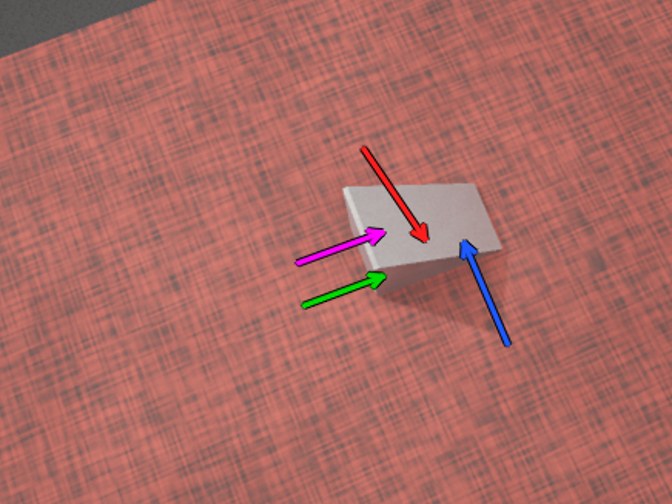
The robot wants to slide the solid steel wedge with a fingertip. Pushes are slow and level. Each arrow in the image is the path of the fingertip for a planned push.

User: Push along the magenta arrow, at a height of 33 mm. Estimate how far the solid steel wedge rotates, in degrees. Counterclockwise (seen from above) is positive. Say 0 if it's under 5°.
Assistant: 0
